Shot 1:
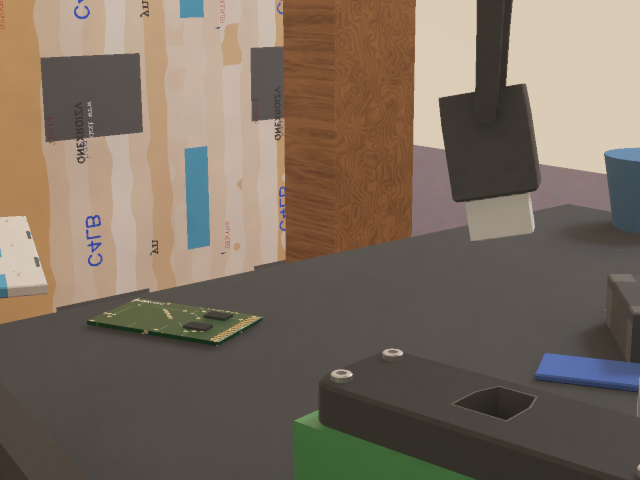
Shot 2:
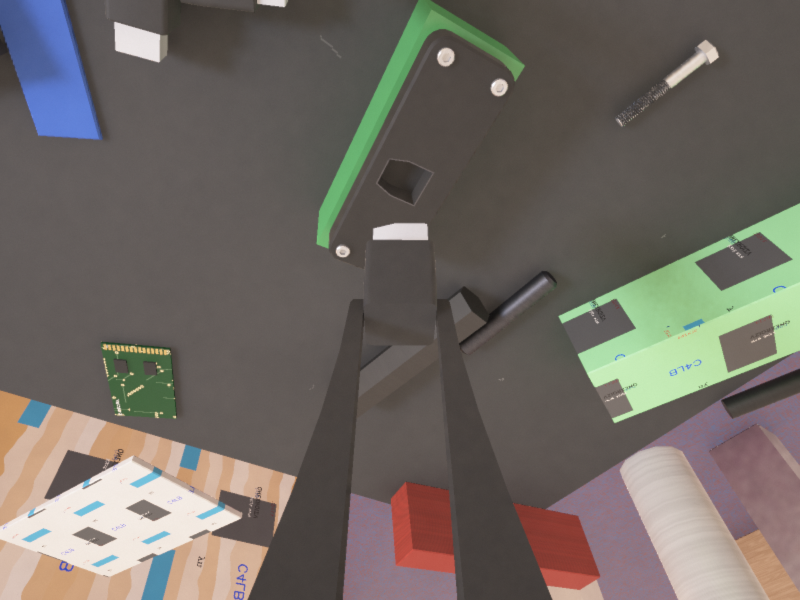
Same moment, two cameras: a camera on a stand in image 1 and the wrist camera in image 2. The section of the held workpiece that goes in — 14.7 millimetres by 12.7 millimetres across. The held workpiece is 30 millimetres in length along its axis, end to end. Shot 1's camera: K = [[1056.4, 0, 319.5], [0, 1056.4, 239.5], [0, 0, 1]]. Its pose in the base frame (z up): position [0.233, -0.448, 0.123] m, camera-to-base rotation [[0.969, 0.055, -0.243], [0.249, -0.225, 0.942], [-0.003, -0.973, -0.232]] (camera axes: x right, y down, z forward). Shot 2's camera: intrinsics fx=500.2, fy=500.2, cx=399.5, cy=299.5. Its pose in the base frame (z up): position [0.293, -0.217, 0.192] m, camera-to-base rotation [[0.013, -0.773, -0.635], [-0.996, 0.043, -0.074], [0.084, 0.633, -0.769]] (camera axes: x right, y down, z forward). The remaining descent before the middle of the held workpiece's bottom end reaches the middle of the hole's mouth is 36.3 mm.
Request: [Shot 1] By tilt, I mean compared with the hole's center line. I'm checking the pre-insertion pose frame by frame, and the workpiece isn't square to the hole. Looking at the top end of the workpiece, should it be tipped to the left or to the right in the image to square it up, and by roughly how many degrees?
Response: To the right, about 11°

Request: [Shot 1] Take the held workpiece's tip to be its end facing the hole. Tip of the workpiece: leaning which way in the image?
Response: Right
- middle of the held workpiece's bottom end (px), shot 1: (504, 233)
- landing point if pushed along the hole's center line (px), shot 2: (391, 181)
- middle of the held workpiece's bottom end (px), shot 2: (400, 239)
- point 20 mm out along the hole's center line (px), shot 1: (501, 312)
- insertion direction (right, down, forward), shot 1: [0.00, 0.97, 0.23]

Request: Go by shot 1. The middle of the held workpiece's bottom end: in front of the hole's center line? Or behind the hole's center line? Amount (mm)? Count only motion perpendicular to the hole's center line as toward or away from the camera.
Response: 4.3 mm behind

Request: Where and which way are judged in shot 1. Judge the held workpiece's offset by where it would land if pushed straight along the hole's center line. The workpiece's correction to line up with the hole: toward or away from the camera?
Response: Toward
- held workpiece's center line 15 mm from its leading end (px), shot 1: (493, 162)

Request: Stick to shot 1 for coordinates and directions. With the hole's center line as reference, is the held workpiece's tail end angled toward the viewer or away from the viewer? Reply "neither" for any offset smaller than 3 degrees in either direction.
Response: away
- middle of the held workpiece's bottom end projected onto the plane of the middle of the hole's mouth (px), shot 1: (498, 394)

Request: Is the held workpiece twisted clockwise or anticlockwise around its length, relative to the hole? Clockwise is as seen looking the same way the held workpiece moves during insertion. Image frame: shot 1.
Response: anticlockwise
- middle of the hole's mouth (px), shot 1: (498, 401)
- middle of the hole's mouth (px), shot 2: (403, 180)
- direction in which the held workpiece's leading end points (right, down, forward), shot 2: [0.00, -0.77, 0.64]
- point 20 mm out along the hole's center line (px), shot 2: (409, 209)
